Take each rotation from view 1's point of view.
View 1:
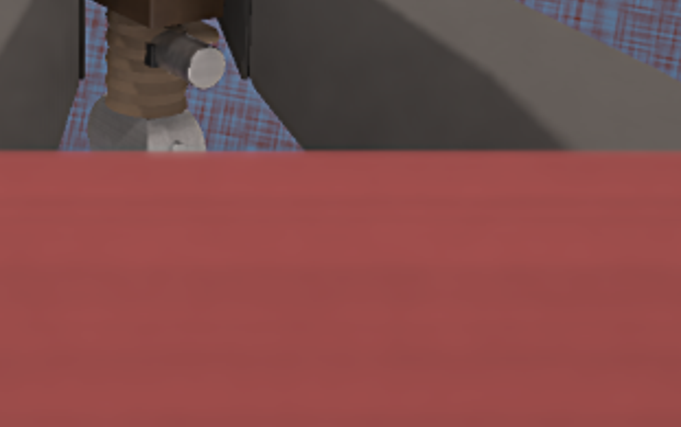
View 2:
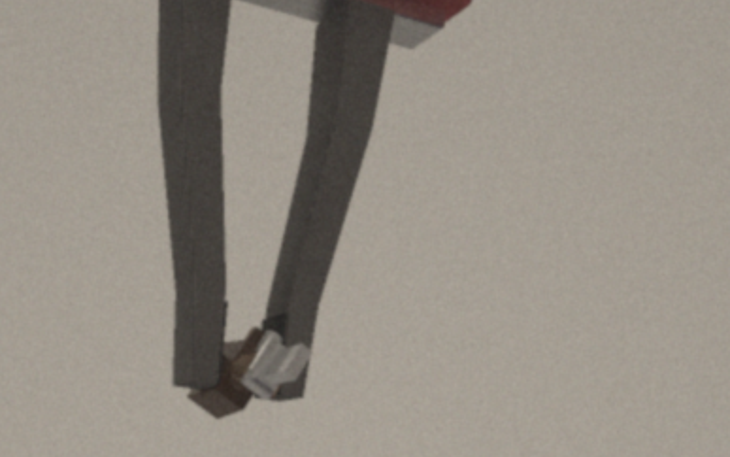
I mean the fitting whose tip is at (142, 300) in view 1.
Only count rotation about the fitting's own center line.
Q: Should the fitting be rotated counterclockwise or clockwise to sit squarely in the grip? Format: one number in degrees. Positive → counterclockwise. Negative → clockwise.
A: -28
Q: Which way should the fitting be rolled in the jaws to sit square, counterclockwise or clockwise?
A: clockwise
